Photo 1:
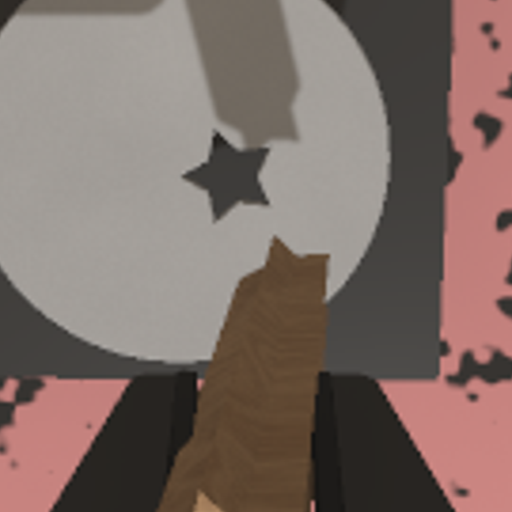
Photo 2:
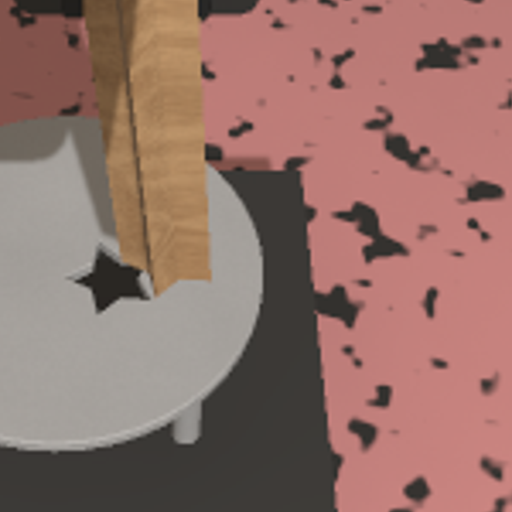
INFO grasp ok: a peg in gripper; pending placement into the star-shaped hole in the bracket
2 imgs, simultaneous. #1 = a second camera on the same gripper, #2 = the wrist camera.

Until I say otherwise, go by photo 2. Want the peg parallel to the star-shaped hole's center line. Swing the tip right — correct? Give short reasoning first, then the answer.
Tip at [170, 258]
30 mm back along its center line: [157, 120]
If it were straight, that would be at [175, 118]
The difference has a component of 18.4 px left
At about 7.96 px/mm, that's 18.4 / 7.96 = 2.3 mm
Its rear end leans asin(2.3 / 30) = 4° that way, so its tip points right
So: no
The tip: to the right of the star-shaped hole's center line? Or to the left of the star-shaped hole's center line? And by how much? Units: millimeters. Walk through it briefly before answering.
Tip at [170, 258], star-shaped hole at [112, 276]
Gap along the axis ≈ 20.8 mm
Pushed straight in, it lands at [167, 335]
Its miss has a component of 54.7 px right
Scale that way ≈ 6.15 px/mm
Offset = 54.7 / 6.15 = 8.9 mm
So: 8.9 mm right
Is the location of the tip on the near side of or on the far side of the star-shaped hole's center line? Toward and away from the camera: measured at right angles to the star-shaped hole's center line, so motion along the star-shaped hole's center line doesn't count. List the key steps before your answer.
Tip at [170, 258], star-shaped hole at [112, 276]
Gap along the axis ≈ 20.8 mm
Pushed straight in, it lands at [167, 335]
Its miss has a component of 58.8 px to the near side
Scale that way ≈ 5.12 px/mm
Offset = 58.8 / 5.12 = 11.5 mm
So: near side
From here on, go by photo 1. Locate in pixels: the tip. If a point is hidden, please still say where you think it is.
[288, 280]
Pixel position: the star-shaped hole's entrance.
[230, 176]
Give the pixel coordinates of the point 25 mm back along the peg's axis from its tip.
[278, 331]
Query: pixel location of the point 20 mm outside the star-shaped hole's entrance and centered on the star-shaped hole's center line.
[227, 200]
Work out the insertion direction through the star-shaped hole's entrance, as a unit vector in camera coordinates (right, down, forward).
[0.01, -0.22, 0.97]
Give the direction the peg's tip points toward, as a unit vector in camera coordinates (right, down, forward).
[0.09, -0.23, 0.97]
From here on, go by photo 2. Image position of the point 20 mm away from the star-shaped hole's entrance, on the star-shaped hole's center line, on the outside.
[110, 200]
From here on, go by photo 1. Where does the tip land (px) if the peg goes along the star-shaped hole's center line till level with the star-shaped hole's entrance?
[285, 247]
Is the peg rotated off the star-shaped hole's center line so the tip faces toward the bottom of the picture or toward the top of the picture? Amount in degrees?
0°
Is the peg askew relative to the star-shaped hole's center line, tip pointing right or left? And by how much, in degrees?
4° right
